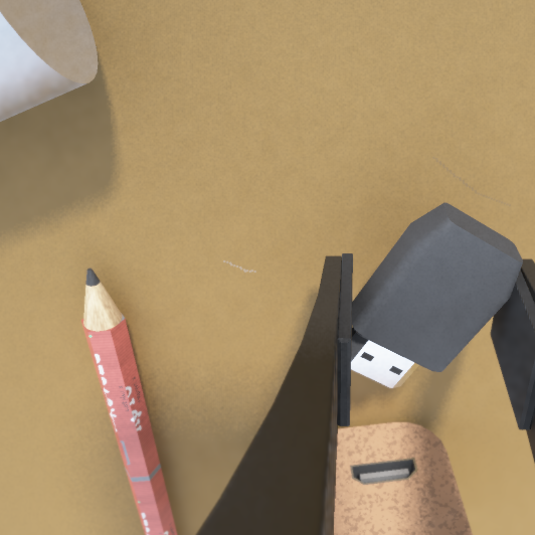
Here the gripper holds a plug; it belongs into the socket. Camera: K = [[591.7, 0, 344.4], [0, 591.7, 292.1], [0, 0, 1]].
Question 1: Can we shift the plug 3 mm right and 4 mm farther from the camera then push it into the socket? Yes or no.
No. Swing the plug's tail end 34 degrees left and 5 degrees closer to the camera, pivoting on its tip. Roll it 8 degrees counterclockwise, as seen from its tail end. Then make that move, and push it straight in.
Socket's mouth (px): [384, 471]
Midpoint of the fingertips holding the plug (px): [424, 294]
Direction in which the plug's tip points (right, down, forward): [-0.52, 0.71, 0.47]
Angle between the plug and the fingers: 90 degrees
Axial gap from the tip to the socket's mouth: 37 mm
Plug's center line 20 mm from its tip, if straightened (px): [366, 284]
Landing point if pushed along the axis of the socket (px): [371, 488]
